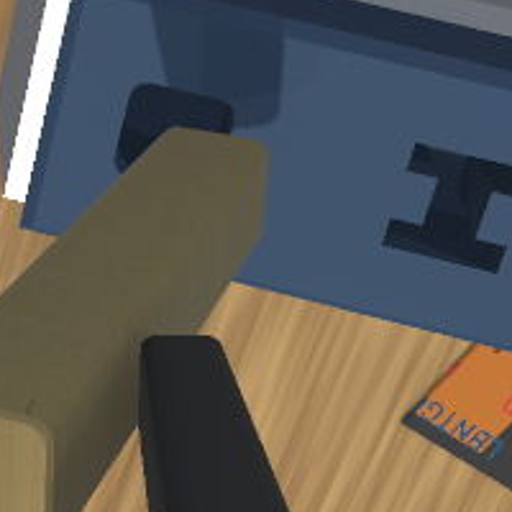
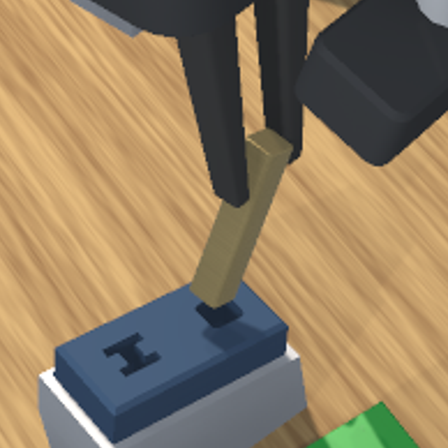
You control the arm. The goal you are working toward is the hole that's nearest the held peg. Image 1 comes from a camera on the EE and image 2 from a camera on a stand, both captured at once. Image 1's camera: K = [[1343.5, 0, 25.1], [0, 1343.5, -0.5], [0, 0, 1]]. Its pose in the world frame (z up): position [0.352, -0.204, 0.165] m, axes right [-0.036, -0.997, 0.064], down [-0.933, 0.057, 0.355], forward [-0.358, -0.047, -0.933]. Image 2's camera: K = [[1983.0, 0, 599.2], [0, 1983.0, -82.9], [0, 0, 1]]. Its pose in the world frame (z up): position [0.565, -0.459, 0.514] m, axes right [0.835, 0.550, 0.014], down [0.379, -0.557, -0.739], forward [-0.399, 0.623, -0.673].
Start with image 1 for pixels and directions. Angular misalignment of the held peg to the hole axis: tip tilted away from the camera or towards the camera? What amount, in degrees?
away, 4°
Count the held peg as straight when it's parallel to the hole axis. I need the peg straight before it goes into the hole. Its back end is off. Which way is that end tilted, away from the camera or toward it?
Toward the camera.
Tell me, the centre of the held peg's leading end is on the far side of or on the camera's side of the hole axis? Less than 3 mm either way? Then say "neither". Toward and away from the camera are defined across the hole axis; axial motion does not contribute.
neither
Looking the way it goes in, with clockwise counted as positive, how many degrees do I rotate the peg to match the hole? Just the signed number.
+11
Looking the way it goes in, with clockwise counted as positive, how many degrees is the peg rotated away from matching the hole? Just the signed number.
-11
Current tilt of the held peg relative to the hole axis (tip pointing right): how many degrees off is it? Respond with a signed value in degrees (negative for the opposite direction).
15
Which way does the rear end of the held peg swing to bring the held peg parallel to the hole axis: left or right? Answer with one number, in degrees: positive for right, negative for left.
15
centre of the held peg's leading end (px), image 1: (213, 183)
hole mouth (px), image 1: (173, 139)
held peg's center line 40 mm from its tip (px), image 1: (54, 377)
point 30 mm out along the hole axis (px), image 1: (159, 289)
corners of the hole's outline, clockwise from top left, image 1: (133, 78), (239, 104), (212, 198), (110, 173)
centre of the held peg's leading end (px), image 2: (211, 293)
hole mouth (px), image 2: (219, 310)
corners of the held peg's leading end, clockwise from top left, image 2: (186, 289), (210, 277), (237, 298), (213, 310)
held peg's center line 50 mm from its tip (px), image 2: (266, 151)
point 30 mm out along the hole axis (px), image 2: (226, 235)
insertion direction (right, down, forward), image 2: [-0.17, 0.82, 0.55]
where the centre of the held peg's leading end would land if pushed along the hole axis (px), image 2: (209, 318)
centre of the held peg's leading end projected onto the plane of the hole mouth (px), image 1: (214, 140)
